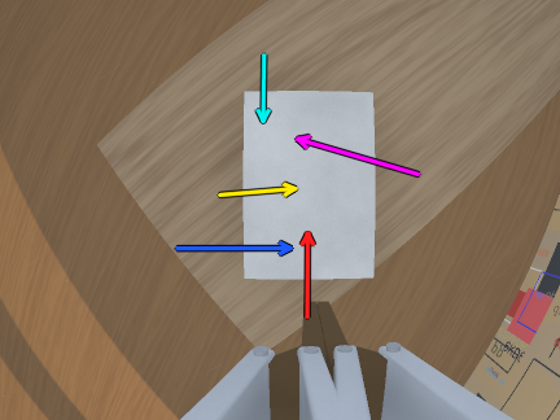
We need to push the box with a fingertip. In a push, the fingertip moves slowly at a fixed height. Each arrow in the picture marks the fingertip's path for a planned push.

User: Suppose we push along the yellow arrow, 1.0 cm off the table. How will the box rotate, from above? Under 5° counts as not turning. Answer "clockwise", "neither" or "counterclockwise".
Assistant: neither
